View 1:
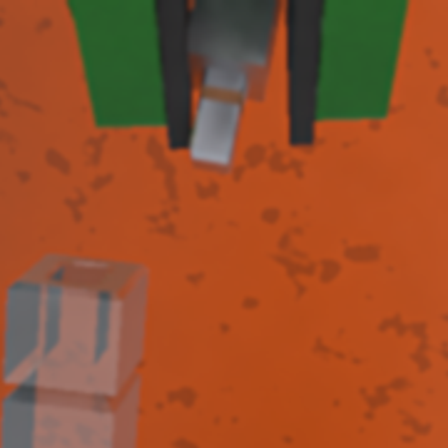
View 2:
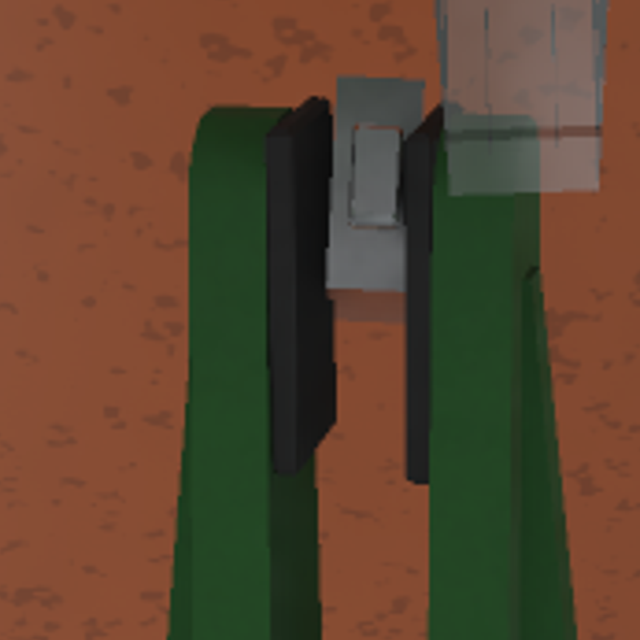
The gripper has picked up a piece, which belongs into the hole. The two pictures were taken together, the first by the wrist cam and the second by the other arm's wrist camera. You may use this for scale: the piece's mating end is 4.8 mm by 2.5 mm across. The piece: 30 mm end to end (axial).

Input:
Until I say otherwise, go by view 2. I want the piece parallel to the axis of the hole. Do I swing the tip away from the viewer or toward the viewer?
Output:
Away
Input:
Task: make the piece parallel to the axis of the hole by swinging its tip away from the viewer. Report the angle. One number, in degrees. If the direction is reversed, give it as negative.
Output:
+17.8
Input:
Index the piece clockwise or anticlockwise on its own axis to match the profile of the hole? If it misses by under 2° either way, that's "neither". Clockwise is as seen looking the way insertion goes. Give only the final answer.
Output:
Clockwise
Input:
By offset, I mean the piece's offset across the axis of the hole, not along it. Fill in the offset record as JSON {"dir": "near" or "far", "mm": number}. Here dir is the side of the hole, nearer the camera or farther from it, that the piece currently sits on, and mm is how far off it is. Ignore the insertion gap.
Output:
{"dir": "far", "mm": 0.7}
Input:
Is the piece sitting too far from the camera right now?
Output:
Yes
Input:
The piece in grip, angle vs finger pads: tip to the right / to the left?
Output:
Right
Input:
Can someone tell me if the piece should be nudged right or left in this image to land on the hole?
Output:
It should be nudged right.
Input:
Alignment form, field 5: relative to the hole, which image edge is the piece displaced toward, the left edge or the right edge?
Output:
Left edge
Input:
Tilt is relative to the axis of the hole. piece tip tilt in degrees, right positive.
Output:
2.3
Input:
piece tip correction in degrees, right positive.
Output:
-2.3
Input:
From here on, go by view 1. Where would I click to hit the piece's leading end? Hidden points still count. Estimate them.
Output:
(210, 166)
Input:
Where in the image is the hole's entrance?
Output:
(80, 272)
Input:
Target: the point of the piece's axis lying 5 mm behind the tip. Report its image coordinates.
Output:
(225, 80)
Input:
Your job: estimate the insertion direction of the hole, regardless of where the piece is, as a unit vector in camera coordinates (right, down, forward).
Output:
[-0.08, 0.92, 0.40]
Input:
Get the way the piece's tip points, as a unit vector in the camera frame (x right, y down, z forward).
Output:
[-0.18, 0.98, 0.11]
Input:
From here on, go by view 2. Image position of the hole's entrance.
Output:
(521, 106)
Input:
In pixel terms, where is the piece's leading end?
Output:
(375, 171)
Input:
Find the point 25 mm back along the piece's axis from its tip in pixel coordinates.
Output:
(375, 224)
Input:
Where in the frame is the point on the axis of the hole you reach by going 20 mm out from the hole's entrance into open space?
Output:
(524, 270)
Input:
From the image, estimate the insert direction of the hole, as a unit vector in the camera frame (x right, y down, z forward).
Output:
[-0.07, -0.27, -0.96]
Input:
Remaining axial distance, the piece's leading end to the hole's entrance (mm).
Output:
7.1 mm
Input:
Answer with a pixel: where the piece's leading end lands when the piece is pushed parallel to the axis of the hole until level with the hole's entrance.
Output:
(366, 107)
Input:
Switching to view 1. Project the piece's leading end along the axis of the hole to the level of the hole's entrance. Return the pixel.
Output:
(200, 284)
